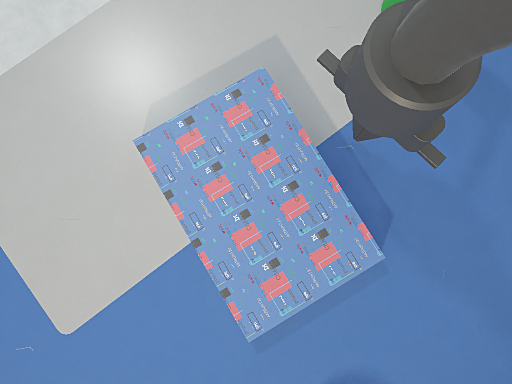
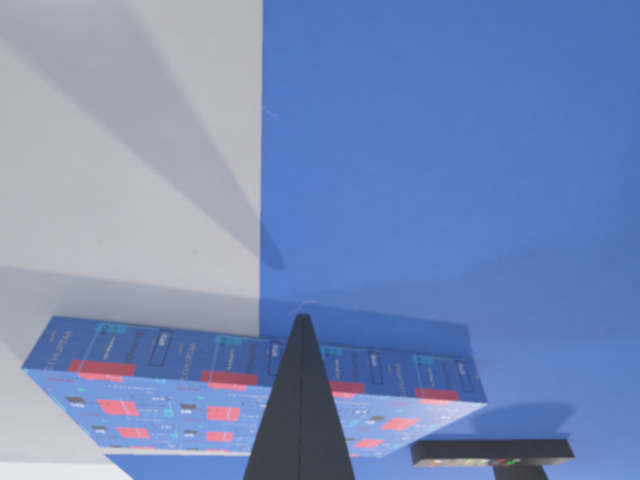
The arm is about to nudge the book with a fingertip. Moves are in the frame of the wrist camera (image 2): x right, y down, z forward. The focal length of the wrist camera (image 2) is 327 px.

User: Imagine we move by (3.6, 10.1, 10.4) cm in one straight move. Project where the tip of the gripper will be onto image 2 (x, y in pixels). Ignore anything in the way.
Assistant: (362, 424)

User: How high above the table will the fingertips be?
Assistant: 1.4 cm

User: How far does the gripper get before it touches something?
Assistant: About 4.3 cm

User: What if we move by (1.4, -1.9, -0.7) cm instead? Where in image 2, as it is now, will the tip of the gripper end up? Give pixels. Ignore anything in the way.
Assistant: (340, 270)
